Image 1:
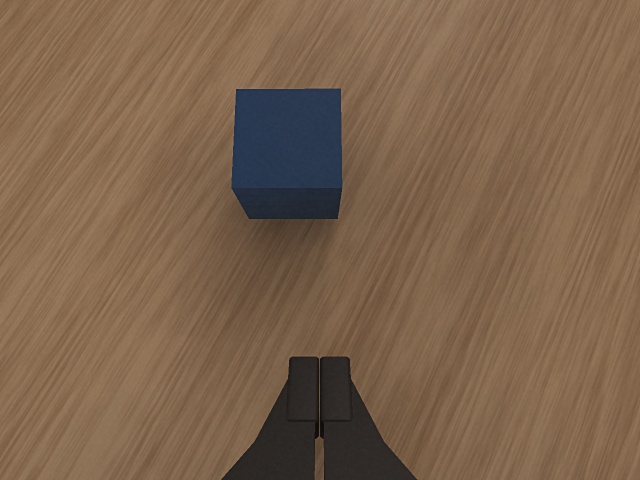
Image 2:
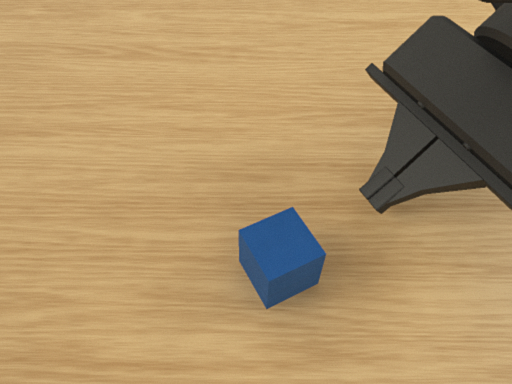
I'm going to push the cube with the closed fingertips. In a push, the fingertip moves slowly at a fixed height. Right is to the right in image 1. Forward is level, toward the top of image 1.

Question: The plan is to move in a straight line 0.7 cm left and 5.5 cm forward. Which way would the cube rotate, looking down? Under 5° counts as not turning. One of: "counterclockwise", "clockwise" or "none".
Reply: none

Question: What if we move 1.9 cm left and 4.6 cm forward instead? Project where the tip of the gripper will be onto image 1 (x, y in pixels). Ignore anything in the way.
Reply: (261, 214)

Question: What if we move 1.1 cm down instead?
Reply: (319, 362)

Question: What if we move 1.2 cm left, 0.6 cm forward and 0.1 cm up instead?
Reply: (279, 344)
